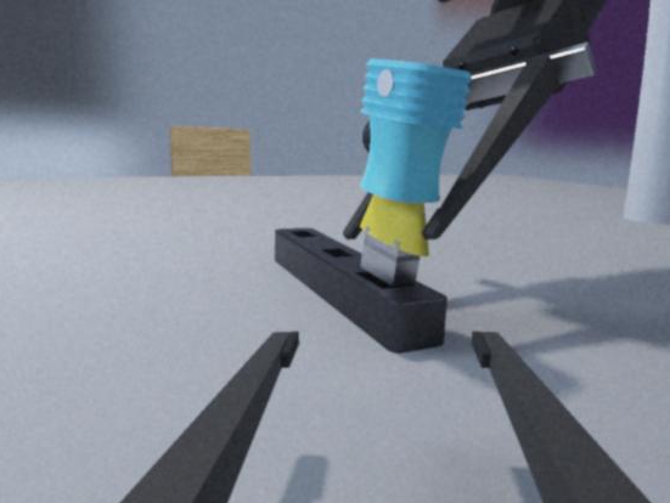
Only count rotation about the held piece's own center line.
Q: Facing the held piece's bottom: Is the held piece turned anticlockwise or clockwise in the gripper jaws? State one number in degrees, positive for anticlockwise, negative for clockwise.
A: 8.8
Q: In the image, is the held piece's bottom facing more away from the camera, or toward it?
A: away
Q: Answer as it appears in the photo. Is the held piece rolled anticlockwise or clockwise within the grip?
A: clockwise
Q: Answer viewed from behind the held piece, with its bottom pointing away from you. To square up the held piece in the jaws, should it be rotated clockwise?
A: no
